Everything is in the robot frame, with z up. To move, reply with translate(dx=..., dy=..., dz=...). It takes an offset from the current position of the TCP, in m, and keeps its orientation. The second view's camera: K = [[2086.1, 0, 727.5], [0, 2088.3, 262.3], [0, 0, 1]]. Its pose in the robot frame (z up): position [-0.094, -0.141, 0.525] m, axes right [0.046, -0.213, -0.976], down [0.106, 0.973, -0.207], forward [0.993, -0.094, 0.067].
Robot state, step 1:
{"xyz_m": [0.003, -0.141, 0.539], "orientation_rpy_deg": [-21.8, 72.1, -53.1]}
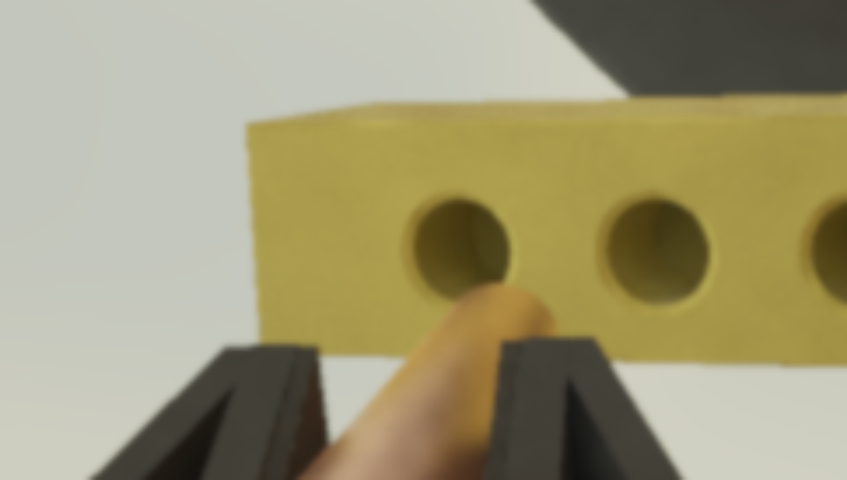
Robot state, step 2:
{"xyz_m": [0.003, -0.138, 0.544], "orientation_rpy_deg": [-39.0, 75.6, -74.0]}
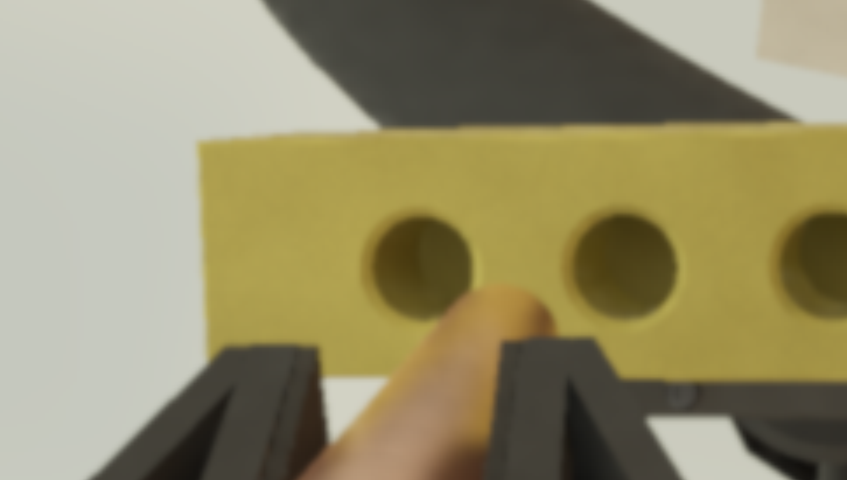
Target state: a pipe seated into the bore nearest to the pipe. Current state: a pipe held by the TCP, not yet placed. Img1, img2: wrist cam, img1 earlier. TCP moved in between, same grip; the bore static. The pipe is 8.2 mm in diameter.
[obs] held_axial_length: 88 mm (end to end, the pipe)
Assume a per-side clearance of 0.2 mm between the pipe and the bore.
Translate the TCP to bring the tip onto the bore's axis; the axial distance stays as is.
translate(dx=-0.001, dy=-0.003, dz=-0.003)
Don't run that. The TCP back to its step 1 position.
translate(dx=0.000, dy=-0.003, dz=-0.005)
